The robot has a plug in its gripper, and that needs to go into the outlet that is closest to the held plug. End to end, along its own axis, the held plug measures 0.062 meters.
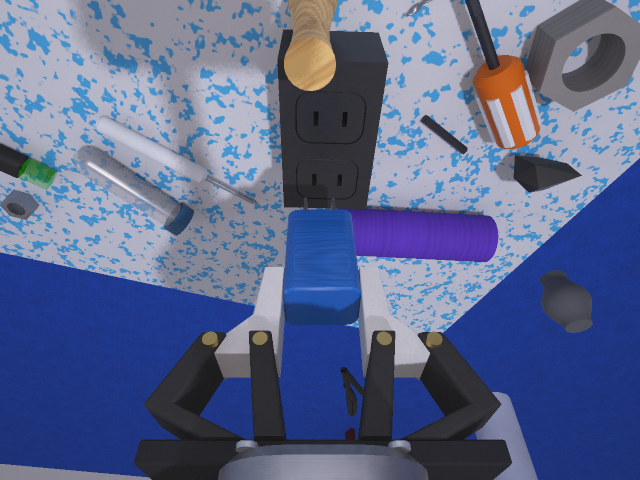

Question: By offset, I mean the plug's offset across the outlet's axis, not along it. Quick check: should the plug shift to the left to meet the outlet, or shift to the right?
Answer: It should shift to the right.
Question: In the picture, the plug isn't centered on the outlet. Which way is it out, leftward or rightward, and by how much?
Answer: Leftward, 3.8 mm
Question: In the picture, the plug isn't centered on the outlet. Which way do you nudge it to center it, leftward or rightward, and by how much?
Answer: Rightward, 3.8 mm
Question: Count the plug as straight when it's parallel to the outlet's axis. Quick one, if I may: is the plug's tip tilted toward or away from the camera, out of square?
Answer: Away
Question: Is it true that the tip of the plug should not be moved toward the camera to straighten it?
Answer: No
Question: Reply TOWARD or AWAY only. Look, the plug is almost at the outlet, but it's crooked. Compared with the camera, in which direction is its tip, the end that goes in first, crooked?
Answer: AWAY
